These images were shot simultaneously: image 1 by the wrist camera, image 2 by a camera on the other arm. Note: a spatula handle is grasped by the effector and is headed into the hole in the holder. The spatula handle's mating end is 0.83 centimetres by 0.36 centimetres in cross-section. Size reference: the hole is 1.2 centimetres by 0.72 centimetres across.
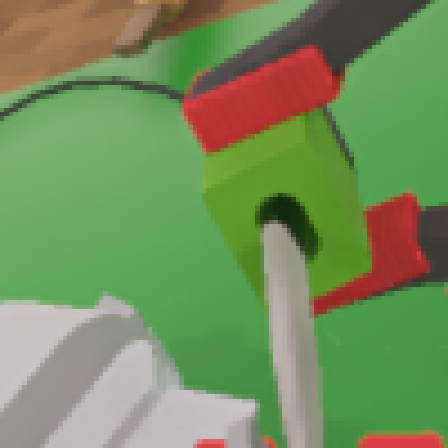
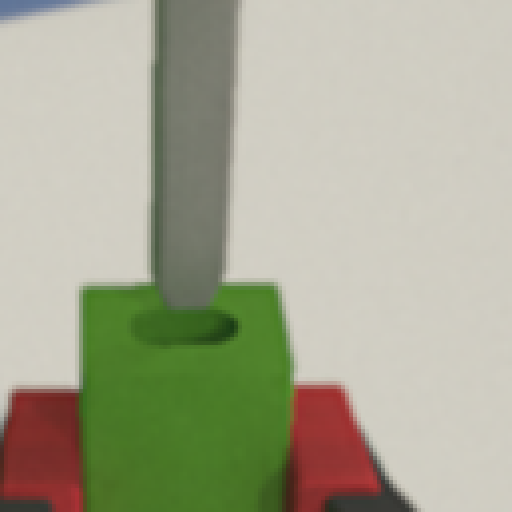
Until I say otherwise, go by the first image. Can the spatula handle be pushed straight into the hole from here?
Not yet. Twist the spatula handle 3° clockwise, as seen from its tail end. Then push it straight in.
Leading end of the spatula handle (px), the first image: (282, 237)
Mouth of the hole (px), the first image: (288, 231)
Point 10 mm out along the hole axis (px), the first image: (290, 257)
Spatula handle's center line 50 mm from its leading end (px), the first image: (298, 390)
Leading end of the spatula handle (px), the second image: (187, 302)
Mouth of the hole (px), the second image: (183, 326)
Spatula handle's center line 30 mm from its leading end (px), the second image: (195, 43)
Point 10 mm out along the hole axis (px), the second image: (185, 247)
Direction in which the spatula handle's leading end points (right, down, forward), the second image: [0.01, 0.81, 0.59]
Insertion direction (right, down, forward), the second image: [0.01, 0.82, 0.58]
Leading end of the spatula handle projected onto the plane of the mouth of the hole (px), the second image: (186, 322)
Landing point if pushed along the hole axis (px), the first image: (282, 231)
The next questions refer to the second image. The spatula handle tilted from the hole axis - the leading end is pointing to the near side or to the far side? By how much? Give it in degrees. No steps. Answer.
Far side, 1°
